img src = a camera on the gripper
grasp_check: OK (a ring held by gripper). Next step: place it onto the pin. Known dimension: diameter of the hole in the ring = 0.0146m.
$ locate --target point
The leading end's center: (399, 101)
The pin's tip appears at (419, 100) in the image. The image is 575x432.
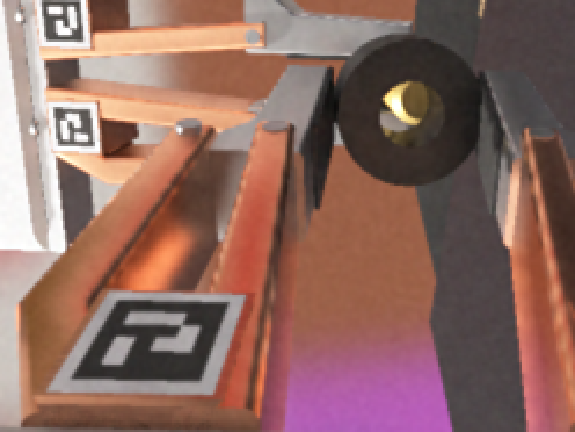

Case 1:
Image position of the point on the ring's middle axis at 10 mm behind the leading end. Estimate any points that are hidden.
(406, 109)
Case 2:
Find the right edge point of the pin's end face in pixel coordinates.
(437, 99)
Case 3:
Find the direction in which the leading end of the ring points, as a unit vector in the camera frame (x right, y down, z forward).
[-0.16, -0.28, 0.95]
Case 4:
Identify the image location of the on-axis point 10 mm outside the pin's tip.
(427, 107)
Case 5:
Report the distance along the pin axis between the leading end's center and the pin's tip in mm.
Hard to tell from nearly end-on: probably 0 to 18 mm. A look from the side would settle it.
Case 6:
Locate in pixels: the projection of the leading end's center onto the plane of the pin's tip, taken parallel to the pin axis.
(394, 96)
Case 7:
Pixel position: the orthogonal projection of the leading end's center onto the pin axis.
(424, 105)
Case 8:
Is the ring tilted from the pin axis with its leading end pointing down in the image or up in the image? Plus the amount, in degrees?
0°
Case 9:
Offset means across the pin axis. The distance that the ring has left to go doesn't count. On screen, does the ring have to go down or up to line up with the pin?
Down
